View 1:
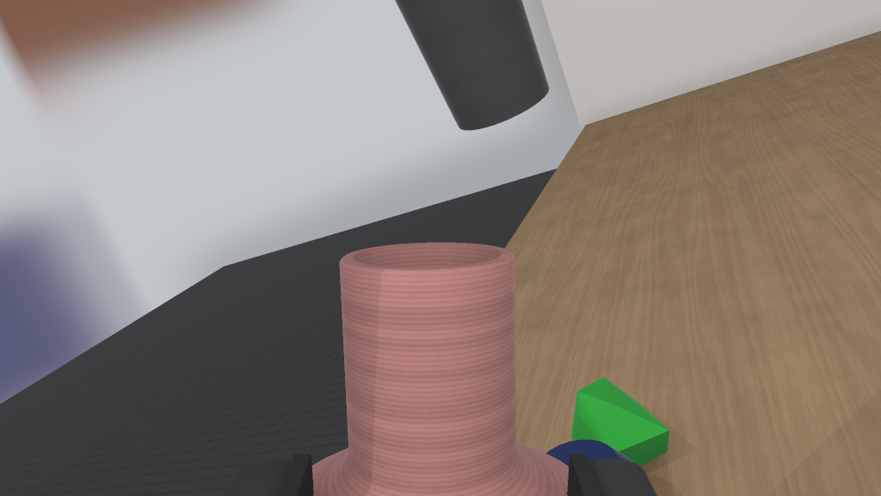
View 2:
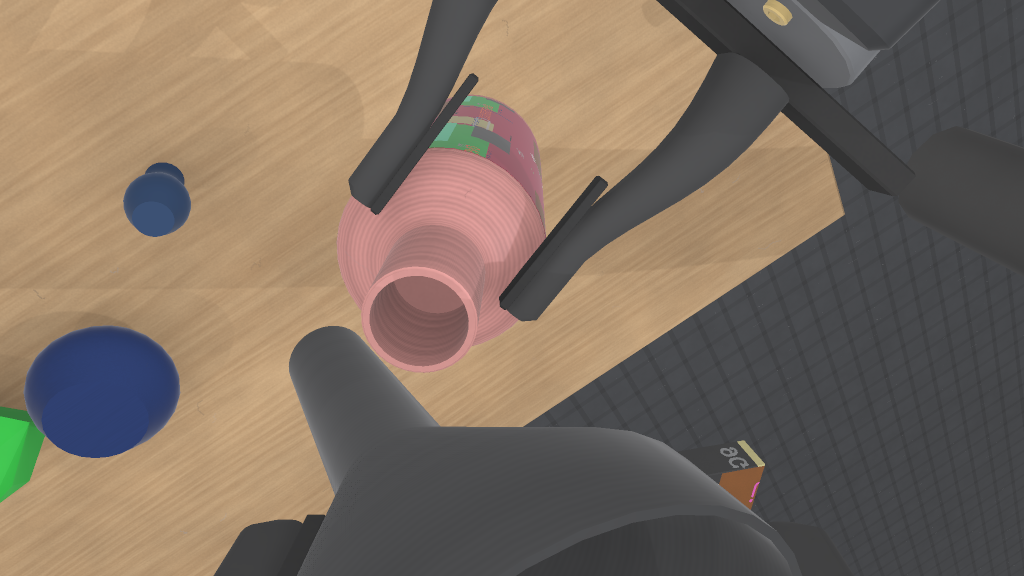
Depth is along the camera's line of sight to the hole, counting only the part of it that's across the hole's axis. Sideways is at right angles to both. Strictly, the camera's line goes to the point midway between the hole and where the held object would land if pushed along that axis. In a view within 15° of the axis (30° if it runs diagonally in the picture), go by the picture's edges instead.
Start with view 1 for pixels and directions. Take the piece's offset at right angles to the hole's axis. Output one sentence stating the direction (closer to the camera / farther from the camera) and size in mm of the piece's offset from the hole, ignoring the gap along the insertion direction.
The piece is 6.4 mm farther from the camera.

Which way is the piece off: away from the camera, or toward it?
away

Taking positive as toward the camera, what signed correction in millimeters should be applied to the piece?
+6.4 mm

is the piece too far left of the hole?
no

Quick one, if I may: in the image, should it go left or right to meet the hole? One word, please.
left

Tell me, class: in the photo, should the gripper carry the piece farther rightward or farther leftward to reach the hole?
It should carry it farther leftward.

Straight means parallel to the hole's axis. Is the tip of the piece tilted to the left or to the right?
The tip is tilted to the right.

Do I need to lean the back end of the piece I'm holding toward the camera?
No.
